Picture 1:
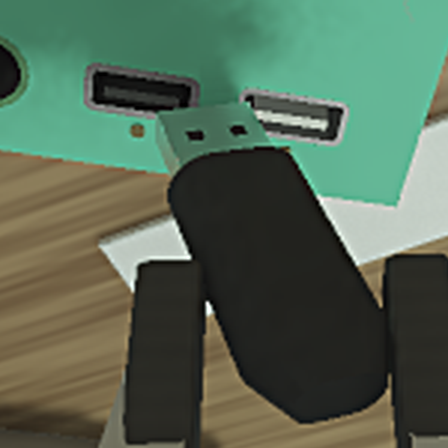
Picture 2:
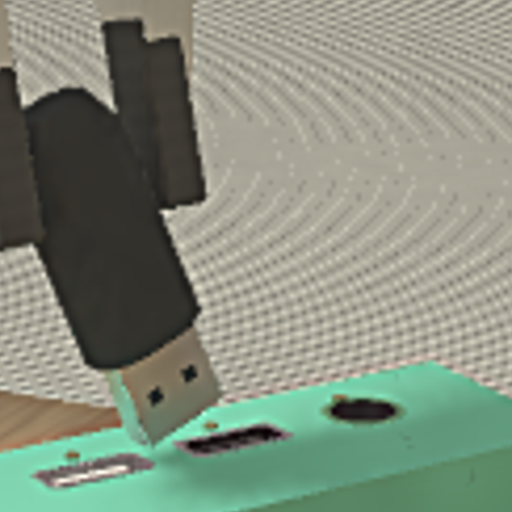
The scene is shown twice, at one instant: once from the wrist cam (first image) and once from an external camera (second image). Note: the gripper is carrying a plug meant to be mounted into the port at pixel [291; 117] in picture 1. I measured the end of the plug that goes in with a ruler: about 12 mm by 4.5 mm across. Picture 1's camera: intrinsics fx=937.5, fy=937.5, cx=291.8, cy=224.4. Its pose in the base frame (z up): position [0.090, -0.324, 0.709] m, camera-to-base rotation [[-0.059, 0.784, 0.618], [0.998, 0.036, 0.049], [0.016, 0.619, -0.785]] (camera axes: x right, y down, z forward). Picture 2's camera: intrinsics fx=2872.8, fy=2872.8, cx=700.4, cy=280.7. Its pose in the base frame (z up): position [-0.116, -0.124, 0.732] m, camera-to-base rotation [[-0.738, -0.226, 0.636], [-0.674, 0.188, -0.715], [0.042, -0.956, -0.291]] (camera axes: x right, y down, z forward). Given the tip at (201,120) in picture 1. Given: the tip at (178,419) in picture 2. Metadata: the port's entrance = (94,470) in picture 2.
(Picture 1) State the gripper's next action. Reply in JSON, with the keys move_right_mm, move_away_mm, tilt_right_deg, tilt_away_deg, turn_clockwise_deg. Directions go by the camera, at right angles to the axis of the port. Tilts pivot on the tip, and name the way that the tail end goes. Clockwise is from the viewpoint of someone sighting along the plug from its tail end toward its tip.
{"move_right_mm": 11.4, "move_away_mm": 1.7, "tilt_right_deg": -20, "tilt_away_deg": -5, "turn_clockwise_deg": 4}

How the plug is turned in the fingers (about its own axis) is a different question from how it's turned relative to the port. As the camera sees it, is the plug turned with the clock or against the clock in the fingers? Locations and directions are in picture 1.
with

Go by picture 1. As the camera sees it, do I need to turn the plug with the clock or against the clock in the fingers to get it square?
against
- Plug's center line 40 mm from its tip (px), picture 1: (323,364)
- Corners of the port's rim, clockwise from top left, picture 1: (246,92), (344,107), (335,141), (240,127)
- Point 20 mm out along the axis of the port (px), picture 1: (294,211)
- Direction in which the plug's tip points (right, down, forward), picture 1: [-0.36, -0.66, 0.66]
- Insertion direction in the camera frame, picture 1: [-0.02, -0.62, 0.78]
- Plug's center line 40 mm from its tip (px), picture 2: (60,137)
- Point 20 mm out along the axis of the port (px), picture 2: (91,313)
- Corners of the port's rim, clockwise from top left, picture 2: (35,474), (130,454), (152,466), (57,487)
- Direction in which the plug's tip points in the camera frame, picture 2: [0.26, 0.85, 0.46]
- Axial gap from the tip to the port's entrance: 4 mm
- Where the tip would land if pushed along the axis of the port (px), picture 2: (178,452)
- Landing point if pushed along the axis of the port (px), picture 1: (203,102)

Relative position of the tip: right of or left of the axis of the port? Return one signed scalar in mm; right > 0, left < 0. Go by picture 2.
10

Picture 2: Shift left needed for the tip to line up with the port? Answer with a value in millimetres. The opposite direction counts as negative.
10

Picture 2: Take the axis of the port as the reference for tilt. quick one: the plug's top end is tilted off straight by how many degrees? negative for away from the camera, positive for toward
+8°

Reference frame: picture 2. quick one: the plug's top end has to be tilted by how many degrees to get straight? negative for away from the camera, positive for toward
-8°
